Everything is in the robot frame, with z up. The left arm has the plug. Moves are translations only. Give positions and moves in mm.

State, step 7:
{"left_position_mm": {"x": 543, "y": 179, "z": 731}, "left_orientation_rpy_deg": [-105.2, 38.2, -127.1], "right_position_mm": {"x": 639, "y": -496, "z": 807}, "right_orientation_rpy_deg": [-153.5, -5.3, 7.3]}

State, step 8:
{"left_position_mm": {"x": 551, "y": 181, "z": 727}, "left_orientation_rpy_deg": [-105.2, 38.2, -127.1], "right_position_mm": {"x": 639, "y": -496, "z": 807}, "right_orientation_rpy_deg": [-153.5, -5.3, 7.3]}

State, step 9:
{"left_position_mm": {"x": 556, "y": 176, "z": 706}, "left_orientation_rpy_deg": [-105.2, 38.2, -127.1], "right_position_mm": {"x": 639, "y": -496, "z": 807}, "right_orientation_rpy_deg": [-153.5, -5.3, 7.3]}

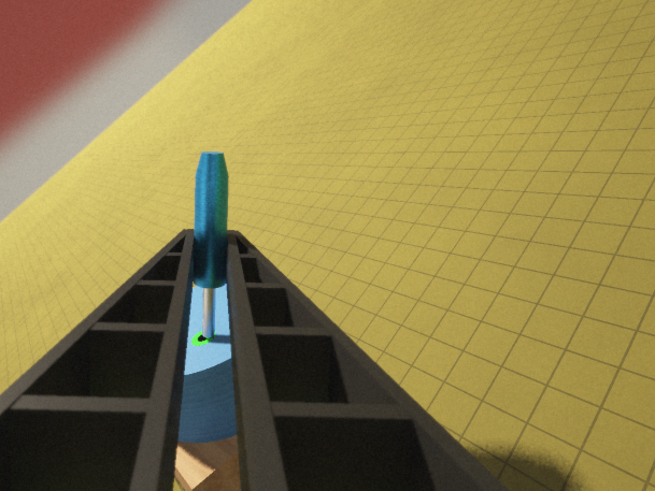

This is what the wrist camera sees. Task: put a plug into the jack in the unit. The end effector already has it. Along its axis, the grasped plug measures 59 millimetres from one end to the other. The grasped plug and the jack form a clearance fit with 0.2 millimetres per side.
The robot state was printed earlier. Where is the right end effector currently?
{"x": 639, "y": -496, "z": 807}
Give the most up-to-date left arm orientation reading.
[-105.2, 38.2, -127.1]
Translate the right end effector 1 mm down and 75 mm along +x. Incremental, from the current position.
{"x": 75, "y": 0, "z": -1}
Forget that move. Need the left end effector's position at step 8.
{"x": 551, "y": 181, "z": 727}
